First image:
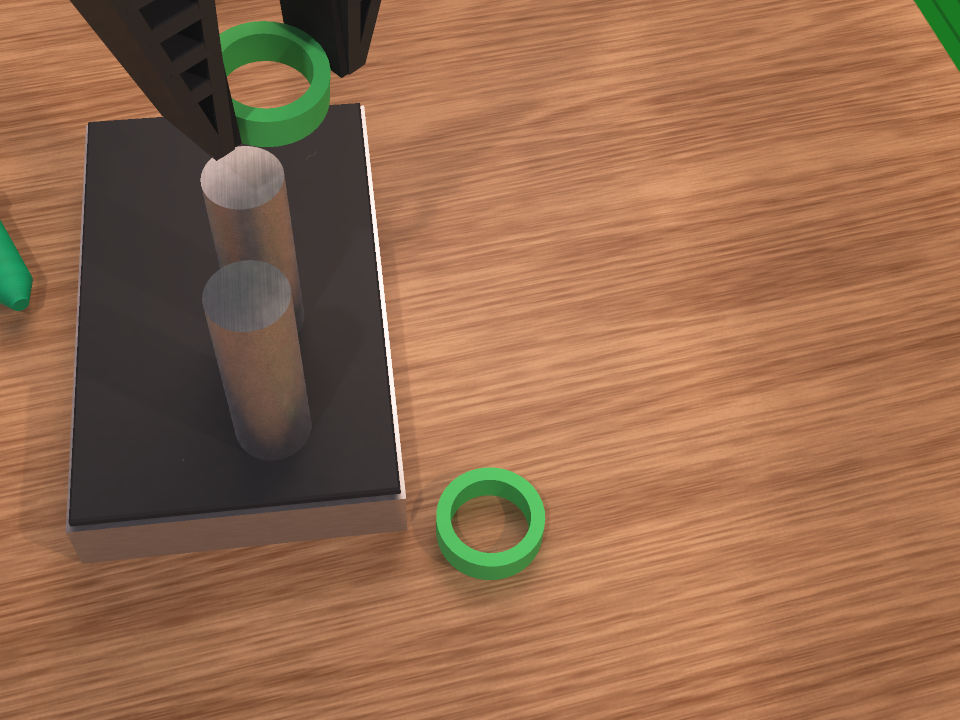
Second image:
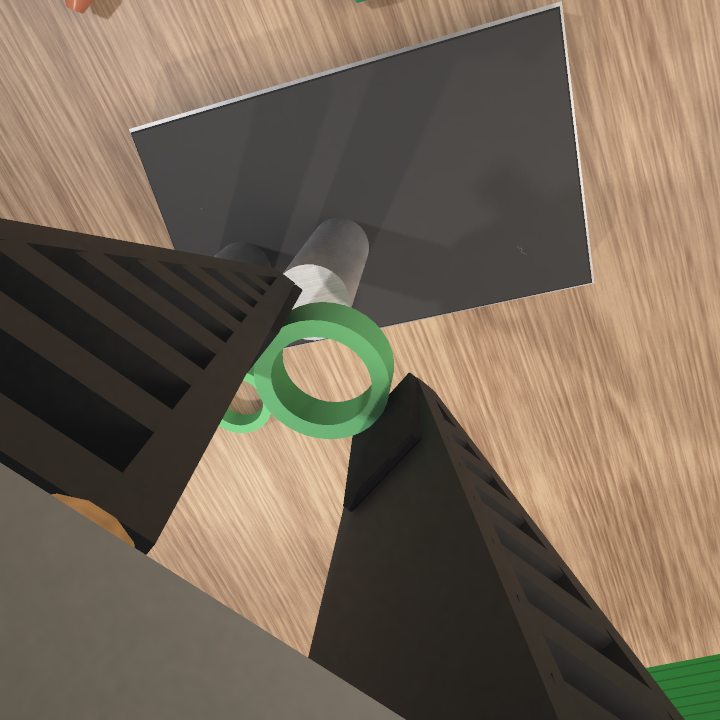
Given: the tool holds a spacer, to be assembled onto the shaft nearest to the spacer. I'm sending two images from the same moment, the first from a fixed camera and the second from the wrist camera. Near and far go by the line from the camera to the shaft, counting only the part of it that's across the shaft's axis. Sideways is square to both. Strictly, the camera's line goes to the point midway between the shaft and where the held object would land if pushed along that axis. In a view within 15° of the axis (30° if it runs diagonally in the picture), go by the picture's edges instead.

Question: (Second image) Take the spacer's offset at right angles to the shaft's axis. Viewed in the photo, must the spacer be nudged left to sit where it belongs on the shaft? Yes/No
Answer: Yes

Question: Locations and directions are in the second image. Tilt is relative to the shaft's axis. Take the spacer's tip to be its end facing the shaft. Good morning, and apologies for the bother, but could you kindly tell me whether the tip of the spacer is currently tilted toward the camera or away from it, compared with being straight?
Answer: Toward

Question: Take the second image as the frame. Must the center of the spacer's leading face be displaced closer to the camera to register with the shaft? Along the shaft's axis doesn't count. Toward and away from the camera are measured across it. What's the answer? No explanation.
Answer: yes

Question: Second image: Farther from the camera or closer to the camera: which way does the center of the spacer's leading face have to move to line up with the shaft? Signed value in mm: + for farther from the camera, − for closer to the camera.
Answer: -2.6

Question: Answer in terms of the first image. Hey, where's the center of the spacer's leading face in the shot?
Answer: [266, 97]

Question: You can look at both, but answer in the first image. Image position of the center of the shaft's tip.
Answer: [242, 177]

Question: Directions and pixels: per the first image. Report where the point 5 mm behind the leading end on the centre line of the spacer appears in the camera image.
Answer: [265, 80]

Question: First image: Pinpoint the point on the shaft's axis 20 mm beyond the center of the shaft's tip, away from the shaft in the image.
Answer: [230, 109]

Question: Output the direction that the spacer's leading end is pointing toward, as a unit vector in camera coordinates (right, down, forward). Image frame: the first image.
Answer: [-0.12, 0.48, 0.87]

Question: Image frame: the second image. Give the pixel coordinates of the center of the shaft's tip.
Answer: [310, 303]

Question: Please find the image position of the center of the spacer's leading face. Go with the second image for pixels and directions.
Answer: [329, 361]

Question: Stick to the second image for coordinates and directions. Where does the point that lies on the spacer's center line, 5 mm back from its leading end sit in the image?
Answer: [324, 374]

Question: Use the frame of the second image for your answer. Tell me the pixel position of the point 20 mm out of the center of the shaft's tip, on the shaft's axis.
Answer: [293, 337]

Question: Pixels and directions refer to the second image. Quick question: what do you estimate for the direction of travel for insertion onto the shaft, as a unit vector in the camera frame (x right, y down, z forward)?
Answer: [0.09, -0.40, 0.91]

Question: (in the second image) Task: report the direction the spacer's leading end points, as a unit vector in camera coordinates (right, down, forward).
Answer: [0.16, -0.48, 0.86]

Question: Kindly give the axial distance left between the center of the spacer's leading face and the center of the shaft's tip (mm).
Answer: 17.7 mm

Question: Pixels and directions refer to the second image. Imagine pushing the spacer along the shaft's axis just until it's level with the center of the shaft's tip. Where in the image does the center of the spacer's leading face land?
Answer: [340, 328]

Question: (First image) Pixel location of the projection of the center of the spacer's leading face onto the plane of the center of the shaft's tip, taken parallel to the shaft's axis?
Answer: [275, 157]
